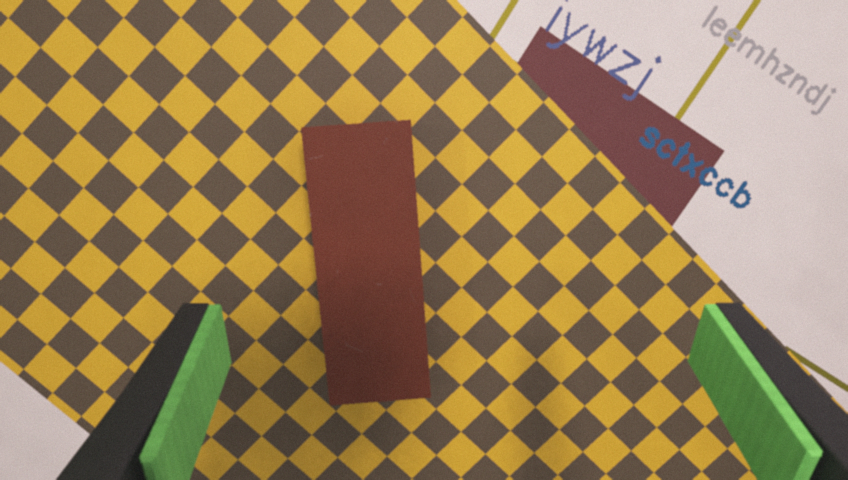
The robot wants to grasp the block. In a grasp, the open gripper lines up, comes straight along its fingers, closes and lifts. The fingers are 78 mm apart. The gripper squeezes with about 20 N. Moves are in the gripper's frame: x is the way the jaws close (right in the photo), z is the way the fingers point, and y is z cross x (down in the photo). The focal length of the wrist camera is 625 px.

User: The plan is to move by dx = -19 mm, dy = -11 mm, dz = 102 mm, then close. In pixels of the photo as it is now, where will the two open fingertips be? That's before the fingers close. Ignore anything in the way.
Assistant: [242, 86] and [505, 89]

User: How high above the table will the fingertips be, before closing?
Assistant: 25 mm

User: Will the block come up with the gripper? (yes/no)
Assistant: no
